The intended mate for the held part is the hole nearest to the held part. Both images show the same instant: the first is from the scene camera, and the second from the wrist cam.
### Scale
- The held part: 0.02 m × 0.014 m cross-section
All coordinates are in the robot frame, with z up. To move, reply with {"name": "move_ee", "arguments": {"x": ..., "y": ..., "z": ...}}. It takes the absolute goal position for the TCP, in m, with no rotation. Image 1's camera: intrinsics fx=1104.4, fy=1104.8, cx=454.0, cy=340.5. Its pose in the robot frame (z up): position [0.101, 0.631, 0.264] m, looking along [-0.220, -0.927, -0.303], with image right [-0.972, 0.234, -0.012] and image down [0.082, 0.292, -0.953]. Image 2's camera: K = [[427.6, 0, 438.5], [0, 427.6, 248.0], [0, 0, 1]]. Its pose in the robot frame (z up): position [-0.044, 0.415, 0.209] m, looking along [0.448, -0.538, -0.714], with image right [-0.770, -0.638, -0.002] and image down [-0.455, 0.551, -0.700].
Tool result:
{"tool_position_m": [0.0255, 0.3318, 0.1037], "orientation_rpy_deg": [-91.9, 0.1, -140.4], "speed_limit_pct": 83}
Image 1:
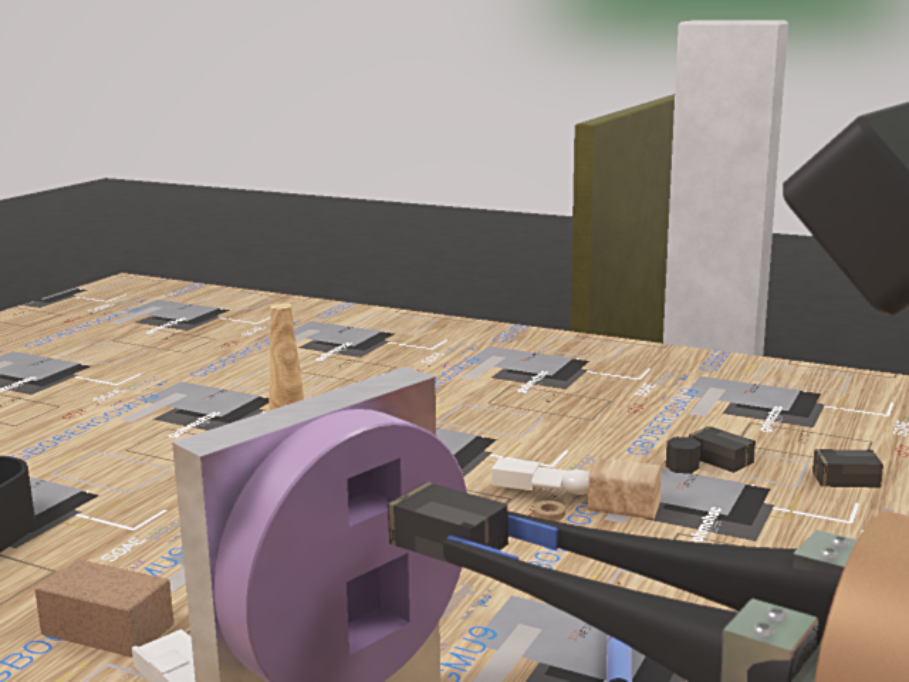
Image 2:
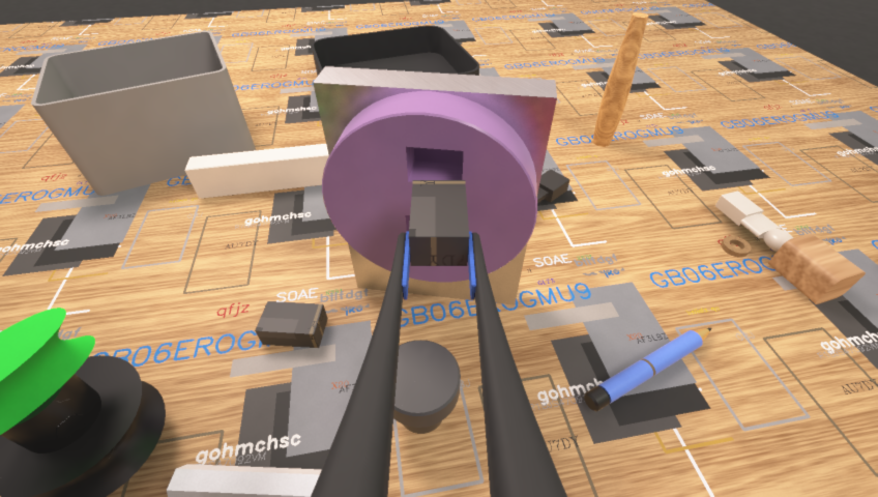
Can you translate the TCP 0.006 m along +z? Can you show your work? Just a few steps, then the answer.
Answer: Now at [0.0255, 0.3318, 0.1037]
Move by [0.0000, 0.0000, 0.0060]
x: 0.0255 + 0.0000 = 0.0255
y: 0.3318 + 0.0000 = 0.3318
z: 0.1037 + 0.0060 = 0.1097
So: {"name": "move_ee", "arguments": {"x": 0.0255, "y": 0.3318, "z": 0.1097}}
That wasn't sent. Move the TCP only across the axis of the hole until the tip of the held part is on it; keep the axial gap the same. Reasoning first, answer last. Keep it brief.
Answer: Now at [0.0255, 0.3318, 0.1037]
Move by [0.0029, 0.0018, 0.0046]
x: 0.0255 + 0.0029 = 0.0284
y: 0.3318 + 0.0018 = 0.3336
z: 0.1037 + 0.0046 = 0.1083
So: {"name": "move_ee", "arguments": {"x": 0.0284, "y": 0.3336, "z": 0.1083}}
